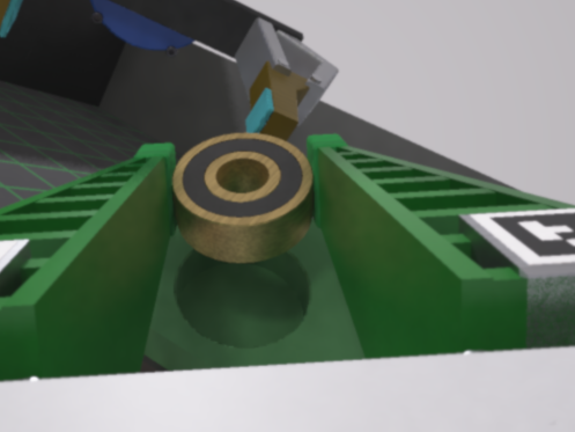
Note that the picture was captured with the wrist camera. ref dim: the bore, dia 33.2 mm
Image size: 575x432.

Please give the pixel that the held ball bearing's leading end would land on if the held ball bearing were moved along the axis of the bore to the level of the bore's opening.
(239, 253)

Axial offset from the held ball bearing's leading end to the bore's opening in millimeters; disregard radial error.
16.1 mm

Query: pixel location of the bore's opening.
(243, 286)

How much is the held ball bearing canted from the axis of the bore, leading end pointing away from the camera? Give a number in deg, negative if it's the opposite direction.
-3

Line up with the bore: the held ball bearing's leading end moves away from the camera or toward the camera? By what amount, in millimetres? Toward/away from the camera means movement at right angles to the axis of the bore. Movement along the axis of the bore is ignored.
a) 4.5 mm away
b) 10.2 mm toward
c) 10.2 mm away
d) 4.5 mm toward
b

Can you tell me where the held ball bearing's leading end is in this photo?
(244, 211)

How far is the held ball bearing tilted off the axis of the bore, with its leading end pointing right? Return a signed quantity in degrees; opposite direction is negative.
7

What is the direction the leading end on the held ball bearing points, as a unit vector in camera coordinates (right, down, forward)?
[0.03, 0.77, 0.63]

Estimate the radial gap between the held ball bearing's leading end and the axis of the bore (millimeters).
10.3 mm

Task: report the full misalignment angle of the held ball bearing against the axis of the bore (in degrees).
8°
